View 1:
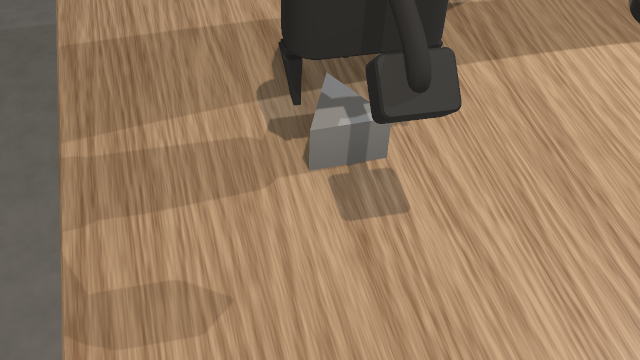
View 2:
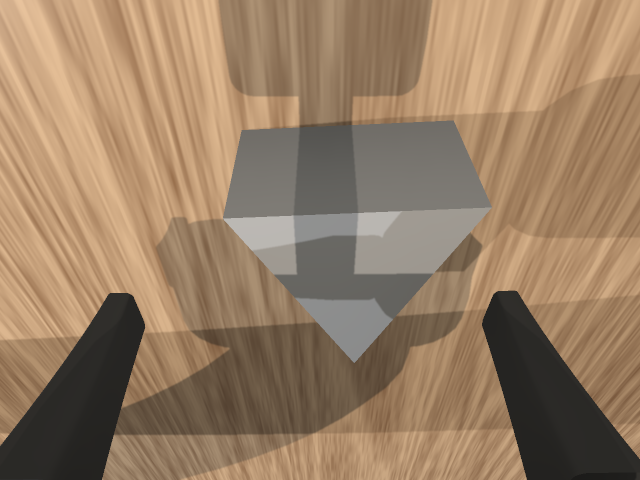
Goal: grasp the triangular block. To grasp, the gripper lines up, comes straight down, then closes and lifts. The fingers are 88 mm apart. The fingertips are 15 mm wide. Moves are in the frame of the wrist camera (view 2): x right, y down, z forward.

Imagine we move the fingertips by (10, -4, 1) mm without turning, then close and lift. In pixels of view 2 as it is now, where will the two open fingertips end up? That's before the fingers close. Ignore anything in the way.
(180, 294) and (527, 292)

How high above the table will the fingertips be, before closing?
46 mm

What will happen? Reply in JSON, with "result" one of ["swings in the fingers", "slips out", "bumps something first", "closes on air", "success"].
{"result": "closes on air"}
